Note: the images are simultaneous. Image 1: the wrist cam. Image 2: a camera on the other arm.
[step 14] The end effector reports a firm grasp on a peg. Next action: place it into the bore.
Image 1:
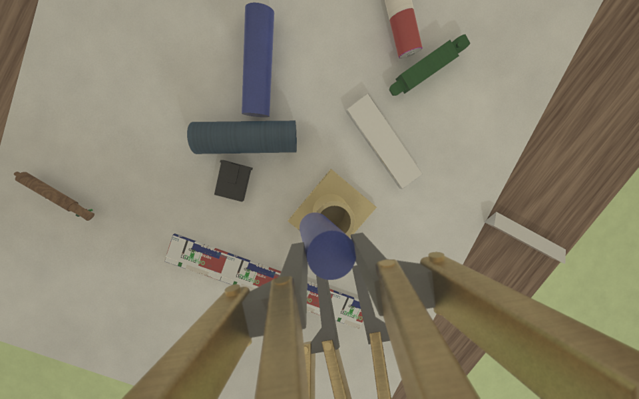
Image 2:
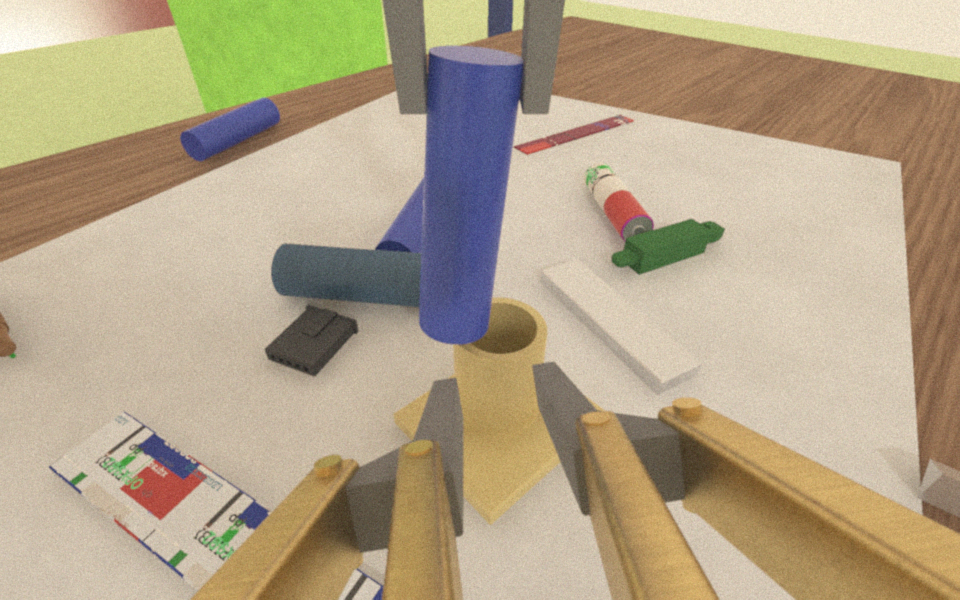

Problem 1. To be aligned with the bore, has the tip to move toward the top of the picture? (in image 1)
yes
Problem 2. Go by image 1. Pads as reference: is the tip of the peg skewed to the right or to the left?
left
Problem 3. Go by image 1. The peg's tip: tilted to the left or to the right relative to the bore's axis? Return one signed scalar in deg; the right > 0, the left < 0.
-5
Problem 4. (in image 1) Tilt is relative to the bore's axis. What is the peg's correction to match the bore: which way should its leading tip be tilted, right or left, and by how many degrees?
Right, 5 degrees
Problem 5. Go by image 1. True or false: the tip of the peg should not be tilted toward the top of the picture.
False
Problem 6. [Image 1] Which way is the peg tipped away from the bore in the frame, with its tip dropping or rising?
dropping
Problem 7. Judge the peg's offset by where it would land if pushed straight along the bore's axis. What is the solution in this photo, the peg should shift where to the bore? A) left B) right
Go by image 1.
B
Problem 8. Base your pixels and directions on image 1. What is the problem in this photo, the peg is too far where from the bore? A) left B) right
A
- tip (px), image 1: (314, 227)
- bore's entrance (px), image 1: (334, 221)
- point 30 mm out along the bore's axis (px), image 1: (338, 233)
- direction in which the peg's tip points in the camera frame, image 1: [-0.11, -0.06, 0.99]
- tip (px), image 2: (453, 322)
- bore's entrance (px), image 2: (499, 326)
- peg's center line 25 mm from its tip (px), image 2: (460, 251)
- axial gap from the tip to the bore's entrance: 3 mm
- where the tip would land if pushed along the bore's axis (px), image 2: (454, 329)
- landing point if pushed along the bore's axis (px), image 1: (314, 226)
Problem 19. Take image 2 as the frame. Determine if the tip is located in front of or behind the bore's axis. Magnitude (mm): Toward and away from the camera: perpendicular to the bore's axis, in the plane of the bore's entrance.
1 mm in front
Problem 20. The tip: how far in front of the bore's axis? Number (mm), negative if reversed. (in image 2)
+1
